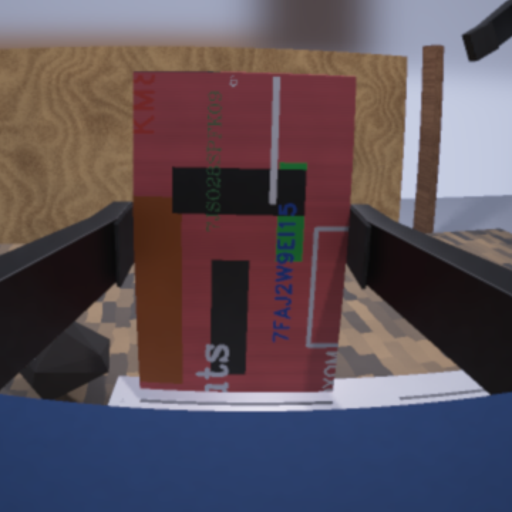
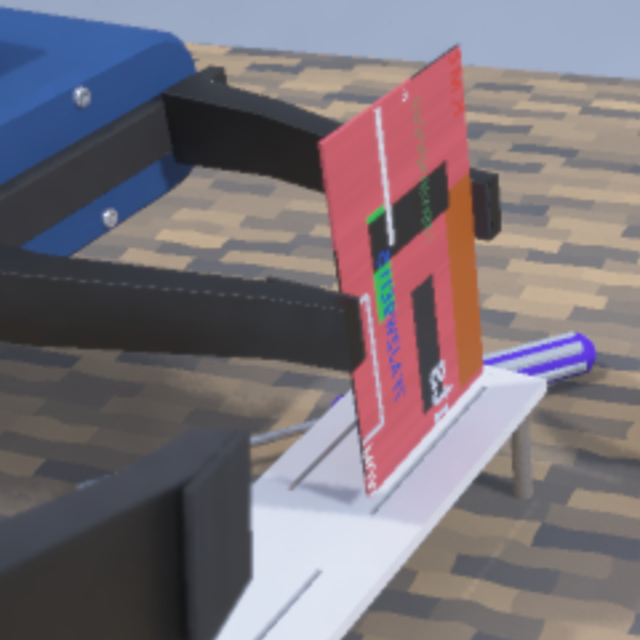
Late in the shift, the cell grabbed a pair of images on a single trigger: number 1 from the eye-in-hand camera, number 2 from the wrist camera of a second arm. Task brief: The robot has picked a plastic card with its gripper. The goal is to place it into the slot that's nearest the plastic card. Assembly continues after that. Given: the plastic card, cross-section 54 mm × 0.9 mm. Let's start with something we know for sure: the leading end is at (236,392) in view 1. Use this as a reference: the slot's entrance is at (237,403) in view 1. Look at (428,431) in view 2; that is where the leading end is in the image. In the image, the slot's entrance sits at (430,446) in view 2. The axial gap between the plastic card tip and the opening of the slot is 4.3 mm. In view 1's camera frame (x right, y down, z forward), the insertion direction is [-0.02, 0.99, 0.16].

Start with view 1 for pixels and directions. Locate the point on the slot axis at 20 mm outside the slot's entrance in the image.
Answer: (238,342)
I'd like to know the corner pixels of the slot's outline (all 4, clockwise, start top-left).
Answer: (142,399), (331,400), (332,404), (141,402)
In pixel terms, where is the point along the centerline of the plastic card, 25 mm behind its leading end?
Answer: (239,311)
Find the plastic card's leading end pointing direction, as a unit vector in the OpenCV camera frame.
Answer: [-0.02, 0.99, 0.16]
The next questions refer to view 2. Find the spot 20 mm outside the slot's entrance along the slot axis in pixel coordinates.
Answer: (423,376)
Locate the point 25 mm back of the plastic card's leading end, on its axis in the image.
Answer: (419,342)
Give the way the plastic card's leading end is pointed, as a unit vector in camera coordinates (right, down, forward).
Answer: [0.04, 0.84, 0.55]
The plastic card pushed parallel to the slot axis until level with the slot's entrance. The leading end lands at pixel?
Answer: (430,445)
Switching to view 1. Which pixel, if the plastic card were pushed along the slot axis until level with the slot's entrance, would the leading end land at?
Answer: (236,404)
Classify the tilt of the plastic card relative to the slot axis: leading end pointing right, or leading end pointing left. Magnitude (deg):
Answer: 0°
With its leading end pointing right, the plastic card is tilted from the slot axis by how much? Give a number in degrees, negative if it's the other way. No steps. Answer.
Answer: 0
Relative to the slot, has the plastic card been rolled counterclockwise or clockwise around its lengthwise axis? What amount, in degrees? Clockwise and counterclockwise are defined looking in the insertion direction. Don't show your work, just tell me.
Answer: 0°
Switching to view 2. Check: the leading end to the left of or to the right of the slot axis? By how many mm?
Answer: 0 mm
